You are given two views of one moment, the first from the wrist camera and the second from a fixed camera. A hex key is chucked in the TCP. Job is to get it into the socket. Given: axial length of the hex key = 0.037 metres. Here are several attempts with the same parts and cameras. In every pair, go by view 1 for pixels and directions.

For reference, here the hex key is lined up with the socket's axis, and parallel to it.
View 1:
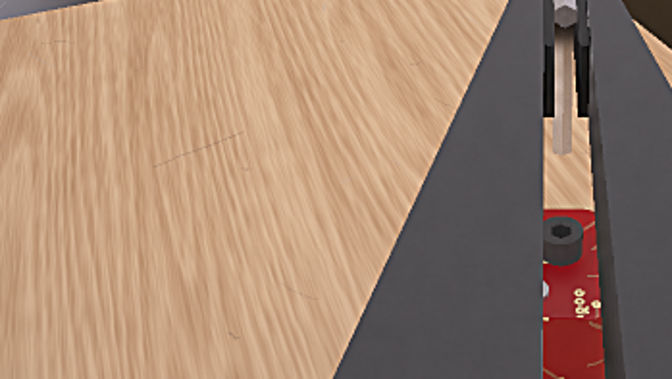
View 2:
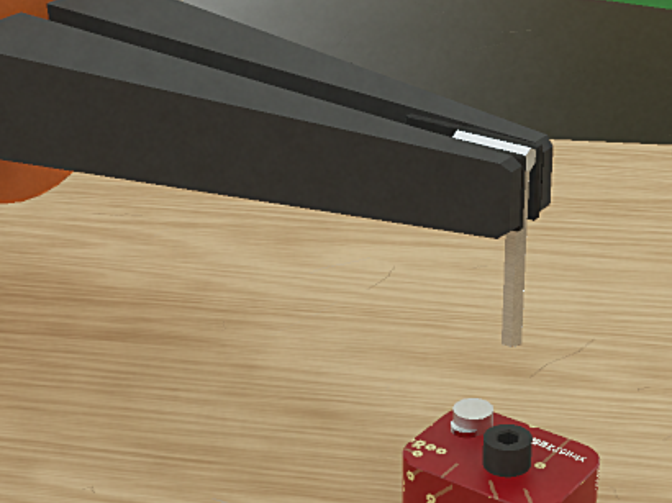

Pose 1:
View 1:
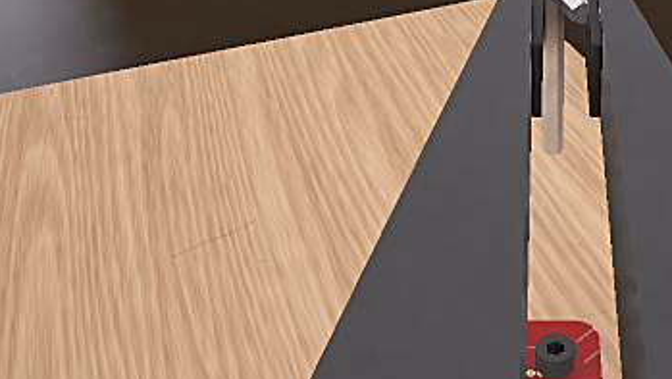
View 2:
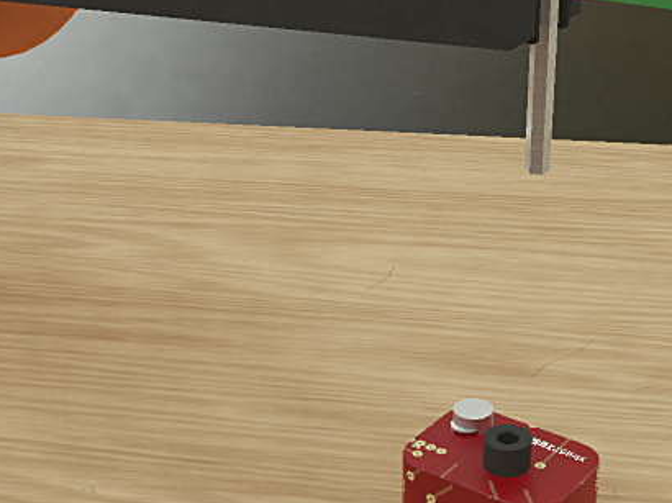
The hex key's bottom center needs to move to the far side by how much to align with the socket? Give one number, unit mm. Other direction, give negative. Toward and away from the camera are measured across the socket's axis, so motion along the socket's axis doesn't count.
-3.0
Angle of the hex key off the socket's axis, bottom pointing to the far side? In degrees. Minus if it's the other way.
0
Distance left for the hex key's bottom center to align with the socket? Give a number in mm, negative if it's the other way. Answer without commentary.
-0.8
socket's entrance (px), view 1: (555, 347)
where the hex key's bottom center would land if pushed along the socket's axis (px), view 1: (551, 337)

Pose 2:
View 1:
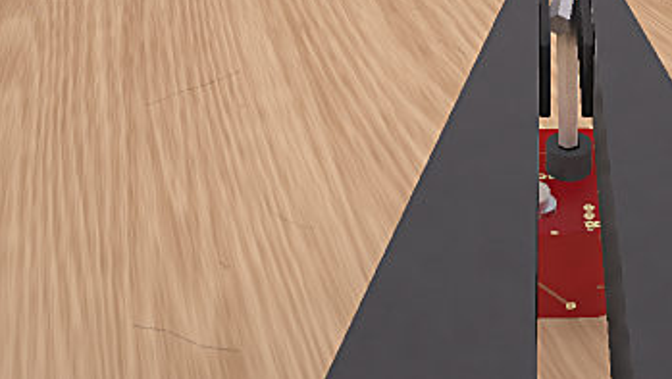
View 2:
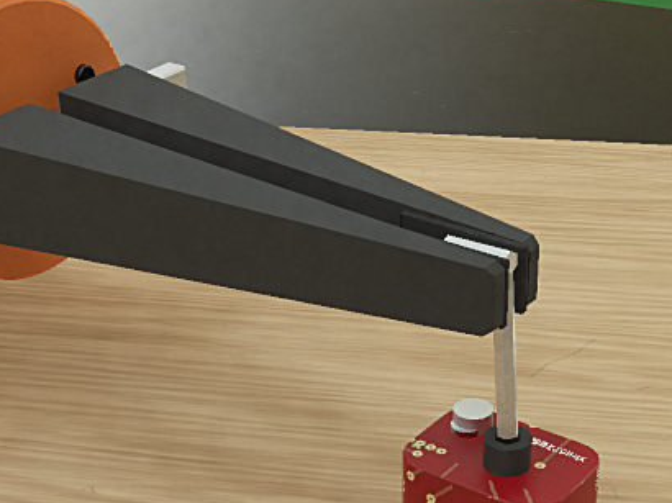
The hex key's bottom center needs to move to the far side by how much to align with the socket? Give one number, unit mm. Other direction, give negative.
0.1
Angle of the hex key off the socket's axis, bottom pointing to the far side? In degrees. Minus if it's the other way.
5
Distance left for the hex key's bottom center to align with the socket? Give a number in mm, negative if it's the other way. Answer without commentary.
-0.1
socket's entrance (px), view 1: (569, 143)
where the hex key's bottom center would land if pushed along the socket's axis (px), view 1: (568, 144)

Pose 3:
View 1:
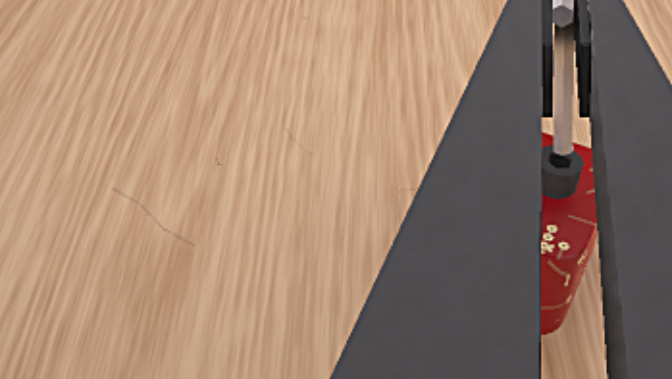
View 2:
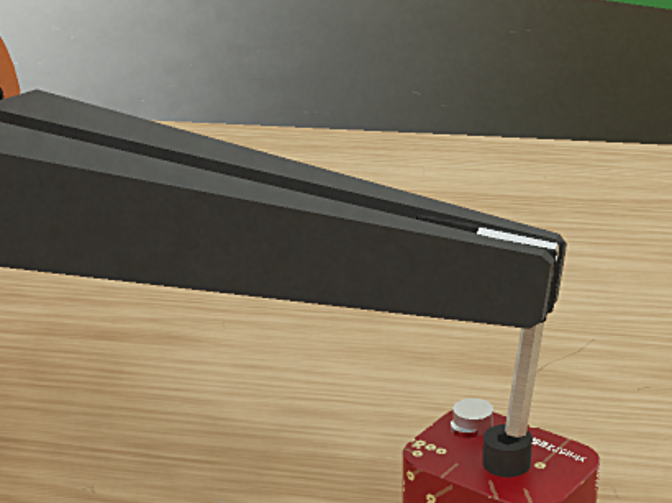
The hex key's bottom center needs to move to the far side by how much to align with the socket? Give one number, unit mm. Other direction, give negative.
-1.5
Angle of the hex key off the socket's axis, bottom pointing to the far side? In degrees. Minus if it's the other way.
-2
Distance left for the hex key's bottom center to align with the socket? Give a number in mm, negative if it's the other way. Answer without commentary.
0.2
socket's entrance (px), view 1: (559, 160)
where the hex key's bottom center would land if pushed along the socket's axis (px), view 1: (561, 155)
